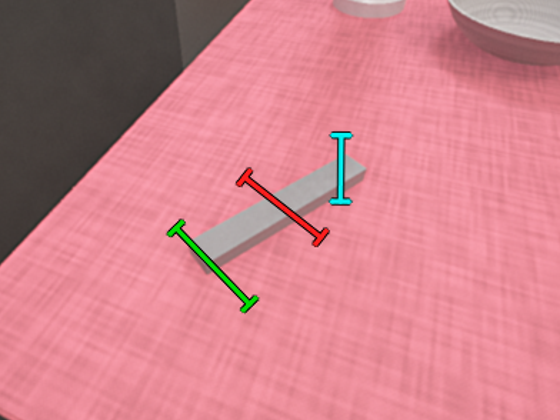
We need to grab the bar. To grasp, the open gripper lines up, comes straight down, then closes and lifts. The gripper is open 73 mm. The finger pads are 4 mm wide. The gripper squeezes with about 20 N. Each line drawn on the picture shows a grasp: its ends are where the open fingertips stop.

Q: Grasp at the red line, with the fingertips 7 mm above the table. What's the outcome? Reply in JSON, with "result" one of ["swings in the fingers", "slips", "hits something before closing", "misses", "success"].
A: {"result": "success"}
